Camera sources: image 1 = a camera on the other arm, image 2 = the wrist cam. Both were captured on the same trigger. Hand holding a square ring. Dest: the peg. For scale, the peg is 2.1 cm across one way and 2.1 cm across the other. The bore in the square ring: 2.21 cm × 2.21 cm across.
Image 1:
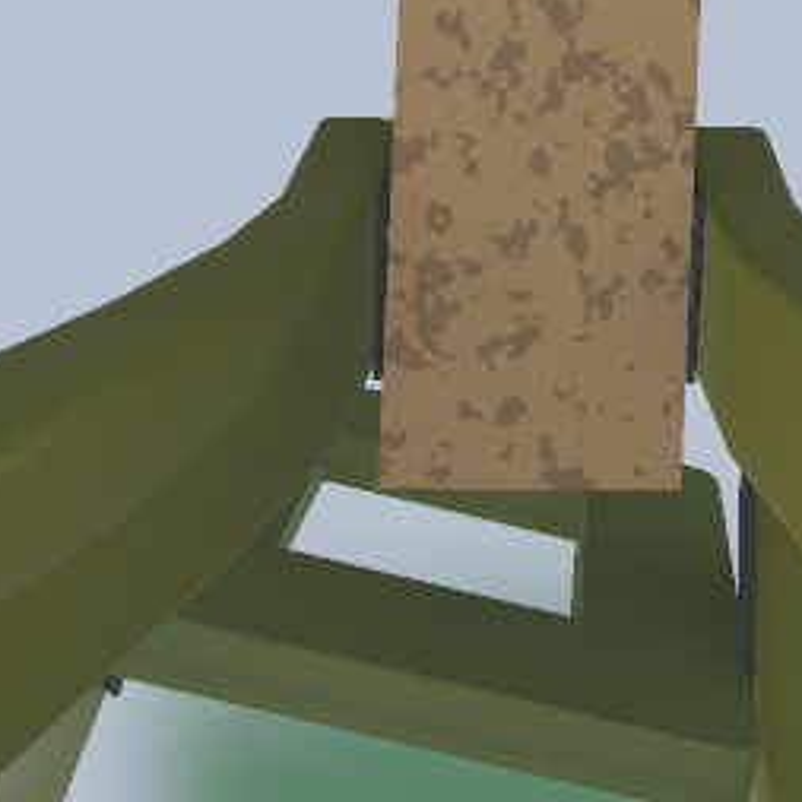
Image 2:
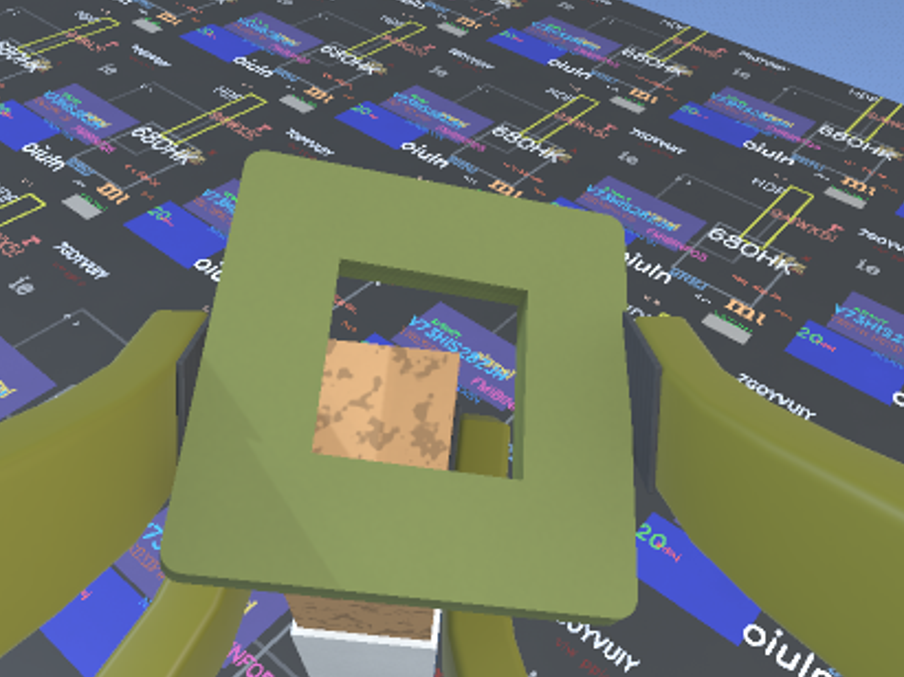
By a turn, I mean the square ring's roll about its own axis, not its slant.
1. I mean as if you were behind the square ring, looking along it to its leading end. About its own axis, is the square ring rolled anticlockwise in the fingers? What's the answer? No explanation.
No

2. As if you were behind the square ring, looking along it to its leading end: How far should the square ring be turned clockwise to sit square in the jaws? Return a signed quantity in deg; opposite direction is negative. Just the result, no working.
-3.4
